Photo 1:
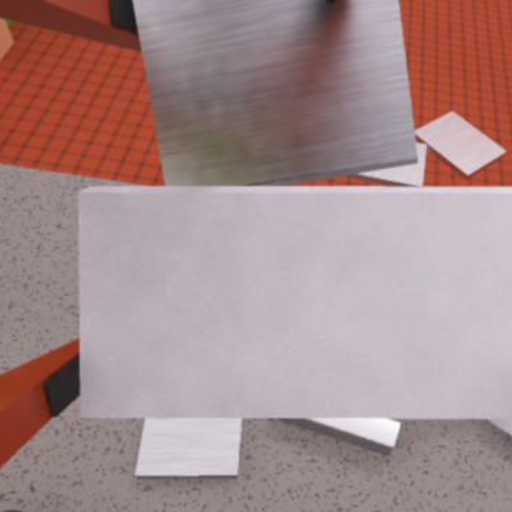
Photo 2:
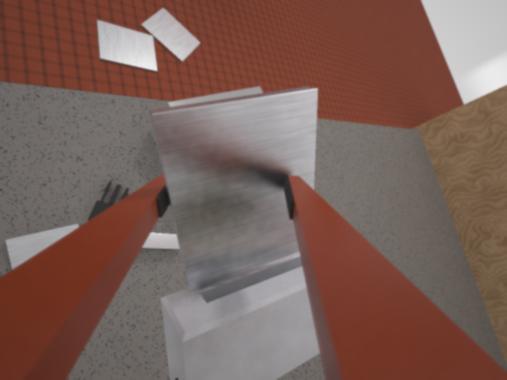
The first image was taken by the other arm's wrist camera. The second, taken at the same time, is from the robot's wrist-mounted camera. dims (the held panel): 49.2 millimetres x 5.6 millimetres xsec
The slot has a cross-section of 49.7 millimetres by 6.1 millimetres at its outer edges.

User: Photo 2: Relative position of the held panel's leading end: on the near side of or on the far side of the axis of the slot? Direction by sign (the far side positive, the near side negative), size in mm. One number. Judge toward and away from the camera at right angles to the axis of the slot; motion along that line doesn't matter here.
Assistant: 0

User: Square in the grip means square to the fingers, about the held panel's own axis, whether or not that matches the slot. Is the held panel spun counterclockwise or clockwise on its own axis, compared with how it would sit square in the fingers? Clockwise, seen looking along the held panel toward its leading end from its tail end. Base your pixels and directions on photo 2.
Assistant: counterclockwise

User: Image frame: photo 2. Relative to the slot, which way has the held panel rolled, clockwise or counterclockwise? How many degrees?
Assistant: 7° clockwise

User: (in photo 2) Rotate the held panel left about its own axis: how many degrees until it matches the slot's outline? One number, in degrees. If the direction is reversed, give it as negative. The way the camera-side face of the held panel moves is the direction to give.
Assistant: -7

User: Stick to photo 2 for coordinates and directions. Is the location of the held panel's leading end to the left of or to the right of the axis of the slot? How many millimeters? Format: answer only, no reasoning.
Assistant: 4 mm left

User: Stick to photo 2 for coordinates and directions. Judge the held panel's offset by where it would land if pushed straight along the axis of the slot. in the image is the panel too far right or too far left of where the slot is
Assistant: too far left

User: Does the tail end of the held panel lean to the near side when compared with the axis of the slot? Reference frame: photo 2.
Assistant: yes

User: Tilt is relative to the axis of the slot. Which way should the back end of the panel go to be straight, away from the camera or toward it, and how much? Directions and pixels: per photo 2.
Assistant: Away from the camera, 9 degrees.

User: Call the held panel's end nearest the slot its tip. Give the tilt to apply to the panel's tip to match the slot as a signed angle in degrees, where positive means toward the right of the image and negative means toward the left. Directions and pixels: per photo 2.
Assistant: -4°

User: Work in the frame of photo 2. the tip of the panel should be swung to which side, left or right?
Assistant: left

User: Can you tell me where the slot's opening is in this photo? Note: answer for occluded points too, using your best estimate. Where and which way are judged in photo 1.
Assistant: (309, 203)

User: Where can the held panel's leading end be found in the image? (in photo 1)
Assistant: (292, 181)

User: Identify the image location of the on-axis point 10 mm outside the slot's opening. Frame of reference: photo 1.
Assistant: (309, 150)

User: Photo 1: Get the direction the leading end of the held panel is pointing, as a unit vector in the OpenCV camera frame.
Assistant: [0.13, 0.98, 0.11]

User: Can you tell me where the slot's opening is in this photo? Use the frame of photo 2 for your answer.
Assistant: (263, 274)

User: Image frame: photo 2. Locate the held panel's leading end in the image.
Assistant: (252, 263)

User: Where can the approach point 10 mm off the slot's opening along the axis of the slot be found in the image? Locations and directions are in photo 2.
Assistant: (264, 251)

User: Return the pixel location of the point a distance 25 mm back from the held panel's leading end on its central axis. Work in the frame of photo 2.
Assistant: (248, 207)

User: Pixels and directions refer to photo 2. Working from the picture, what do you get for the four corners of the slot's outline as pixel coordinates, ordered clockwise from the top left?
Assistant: (199, 291), (307, 252), (317, 259), (206, 302)

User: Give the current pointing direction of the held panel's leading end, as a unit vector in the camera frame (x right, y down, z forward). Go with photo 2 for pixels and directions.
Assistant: [0.06, 0.88, 0.47]

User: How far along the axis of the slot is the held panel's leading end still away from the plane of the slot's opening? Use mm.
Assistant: 5 mm

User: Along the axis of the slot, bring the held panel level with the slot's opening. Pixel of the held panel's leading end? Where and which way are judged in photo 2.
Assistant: (252, 274)

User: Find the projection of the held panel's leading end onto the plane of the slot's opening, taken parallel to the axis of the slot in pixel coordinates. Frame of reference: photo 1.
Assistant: (292, 205)

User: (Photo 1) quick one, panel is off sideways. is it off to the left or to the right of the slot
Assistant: to the left

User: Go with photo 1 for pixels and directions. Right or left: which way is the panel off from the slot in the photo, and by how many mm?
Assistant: Left, 3 mm
